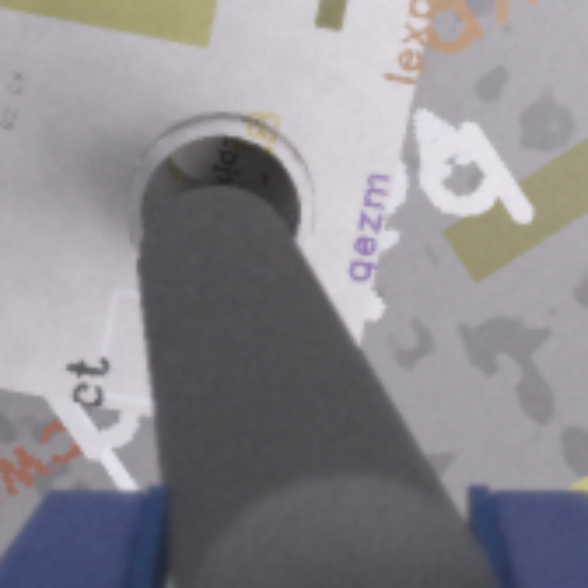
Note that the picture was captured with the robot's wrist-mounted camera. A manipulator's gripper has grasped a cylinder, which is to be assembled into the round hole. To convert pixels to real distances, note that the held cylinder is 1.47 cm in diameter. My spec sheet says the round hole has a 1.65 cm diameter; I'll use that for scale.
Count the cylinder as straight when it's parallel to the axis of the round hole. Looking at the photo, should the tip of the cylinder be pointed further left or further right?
It should be pointed further right.
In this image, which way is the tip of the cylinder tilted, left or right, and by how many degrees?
Left, 4 degrees
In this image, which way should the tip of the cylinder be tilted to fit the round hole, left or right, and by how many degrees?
Right, 4 degrees
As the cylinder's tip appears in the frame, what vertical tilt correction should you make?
Tip tilted up
